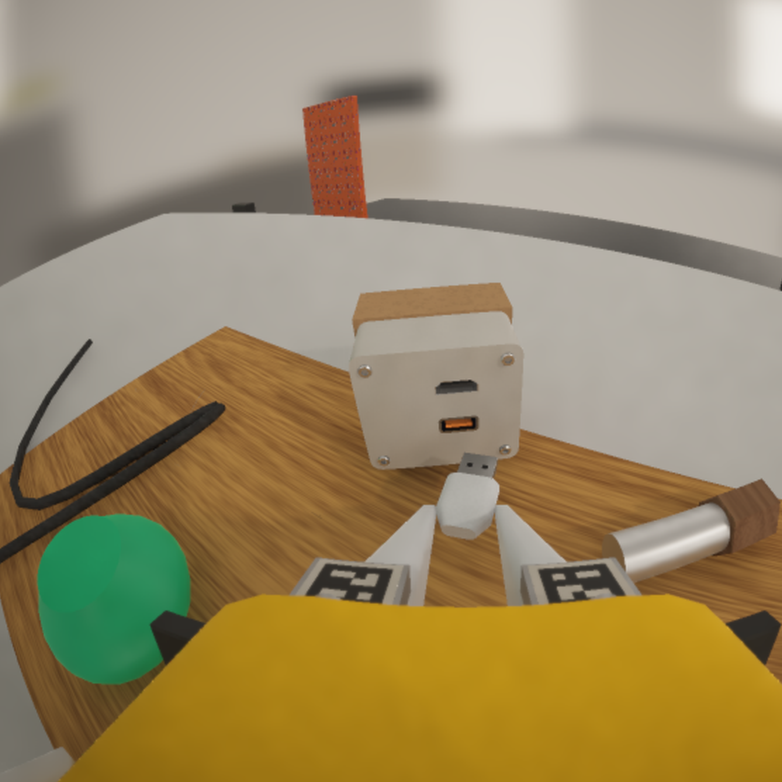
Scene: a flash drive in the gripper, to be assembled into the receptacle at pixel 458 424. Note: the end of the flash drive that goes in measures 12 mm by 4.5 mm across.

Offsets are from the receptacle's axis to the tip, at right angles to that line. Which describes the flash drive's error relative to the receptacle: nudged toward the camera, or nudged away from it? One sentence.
It's nudged away from the camera.

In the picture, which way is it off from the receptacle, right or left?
right

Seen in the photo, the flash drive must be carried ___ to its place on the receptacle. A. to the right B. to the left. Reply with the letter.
B

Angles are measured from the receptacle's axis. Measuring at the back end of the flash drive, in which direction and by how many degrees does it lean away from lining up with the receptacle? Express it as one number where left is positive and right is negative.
+20°

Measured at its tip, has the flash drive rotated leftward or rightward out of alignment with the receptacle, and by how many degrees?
Rightward, 20°
